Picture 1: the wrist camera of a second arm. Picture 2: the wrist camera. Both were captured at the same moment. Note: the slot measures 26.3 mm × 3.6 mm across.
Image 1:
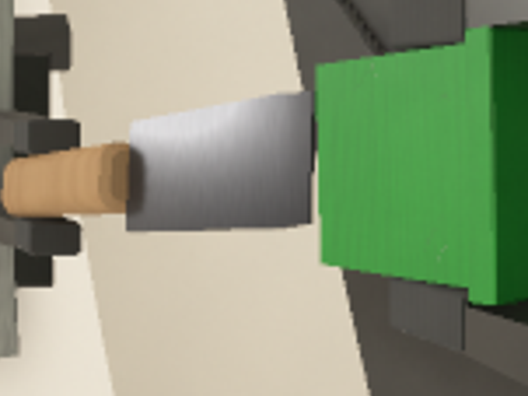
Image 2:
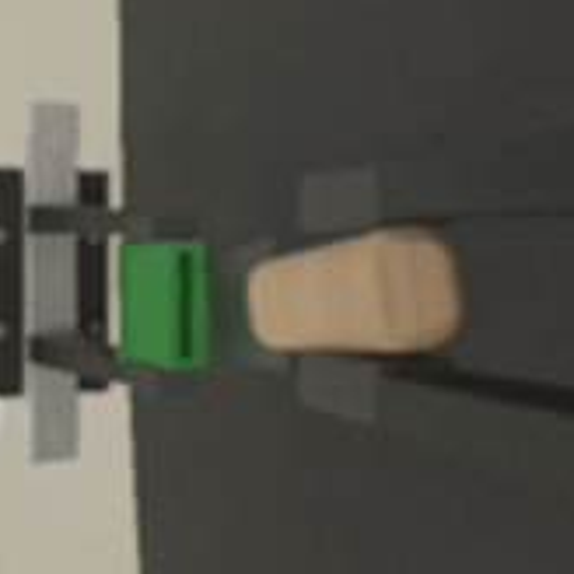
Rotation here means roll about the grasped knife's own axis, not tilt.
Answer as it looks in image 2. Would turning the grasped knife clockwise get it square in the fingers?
Yes
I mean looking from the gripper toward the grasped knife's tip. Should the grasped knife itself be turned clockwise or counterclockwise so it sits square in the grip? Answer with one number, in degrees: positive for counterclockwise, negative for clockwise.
-7
